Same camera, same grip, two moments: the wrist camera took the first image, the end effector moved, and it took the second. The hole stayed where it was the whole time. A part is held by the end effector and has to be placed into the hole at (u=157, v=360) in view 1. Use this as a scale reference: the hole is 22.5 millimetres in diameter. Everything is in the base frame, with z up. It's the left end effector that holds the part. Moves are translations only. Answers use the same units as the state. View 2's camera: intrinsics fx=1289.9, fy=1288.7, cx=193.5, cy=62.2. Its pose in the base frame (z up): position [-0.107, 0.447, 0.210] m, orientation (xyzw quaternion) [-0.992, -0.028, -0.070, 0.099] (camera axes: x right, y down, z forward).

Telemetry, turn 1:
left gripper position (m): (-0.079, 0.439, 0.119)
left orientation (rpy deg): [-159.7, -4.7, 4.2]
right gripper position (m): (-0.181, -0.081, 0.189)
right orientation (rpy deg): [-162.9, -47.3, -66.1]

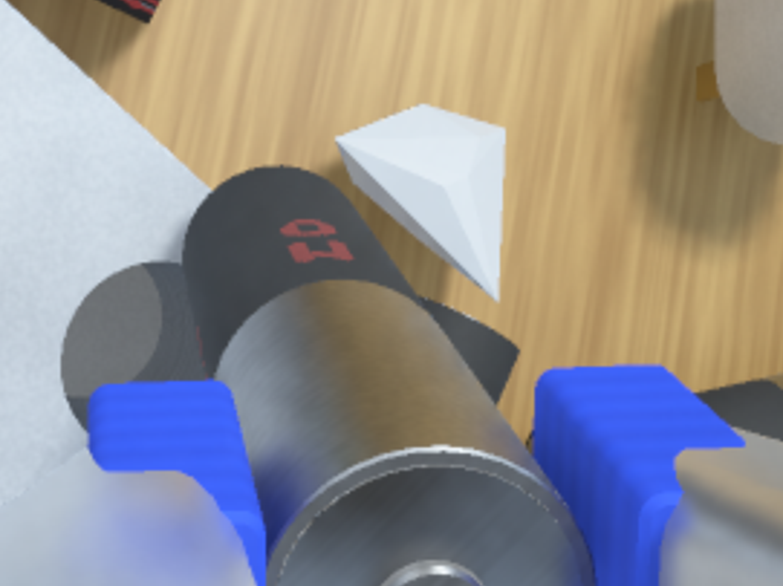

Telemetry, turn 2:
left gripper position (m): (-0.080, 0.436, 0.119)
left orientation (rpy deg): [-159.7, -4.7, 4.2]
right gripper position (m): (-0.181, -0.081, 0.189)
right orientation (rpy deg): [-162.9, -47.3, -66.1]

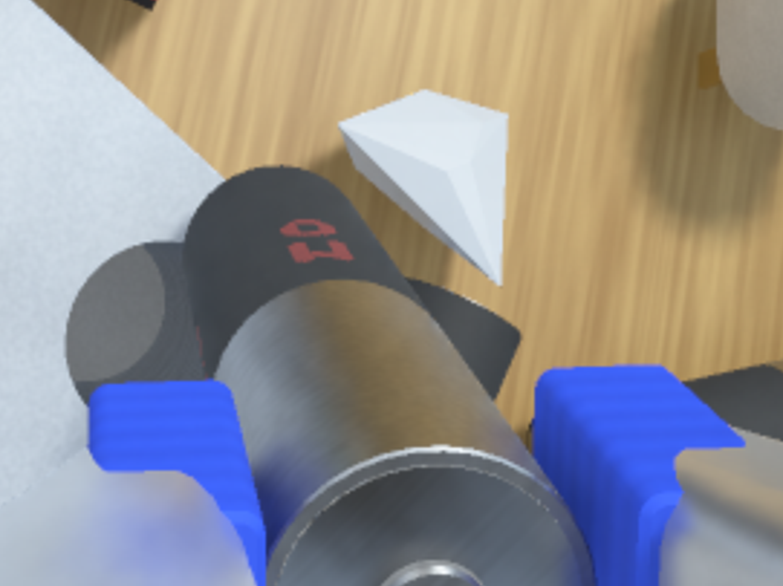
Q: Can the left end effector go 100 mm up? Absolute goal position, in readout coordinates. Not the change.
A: (-0.080, 0.436, 0.219)
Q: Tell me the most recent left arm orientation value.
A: [-159.7, -4.7, 4.2]
